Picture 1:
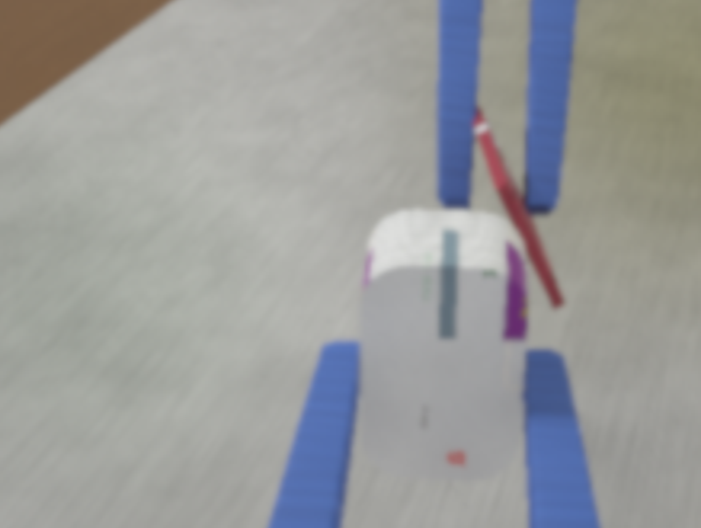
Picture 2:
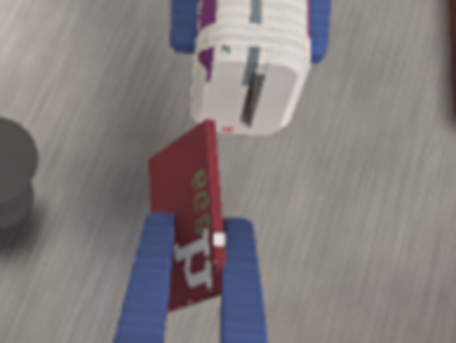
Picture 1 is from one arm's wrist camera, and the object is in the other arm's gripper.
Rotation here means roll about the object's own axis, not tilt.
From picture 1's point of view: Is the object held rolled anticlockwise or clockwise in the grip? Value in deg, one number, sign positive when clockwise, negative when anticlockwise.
-29

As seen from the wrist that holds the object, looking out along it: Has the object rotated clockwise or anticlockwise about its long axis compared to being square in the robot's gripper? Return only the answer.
clockwise

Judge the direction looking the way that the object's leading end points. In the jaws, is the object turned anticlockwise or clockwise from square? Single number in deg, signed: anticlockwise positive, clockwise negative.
-29

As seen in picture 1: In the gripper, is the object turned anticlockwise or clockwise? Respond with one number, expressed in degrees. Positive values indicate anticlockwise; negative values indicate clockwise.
29
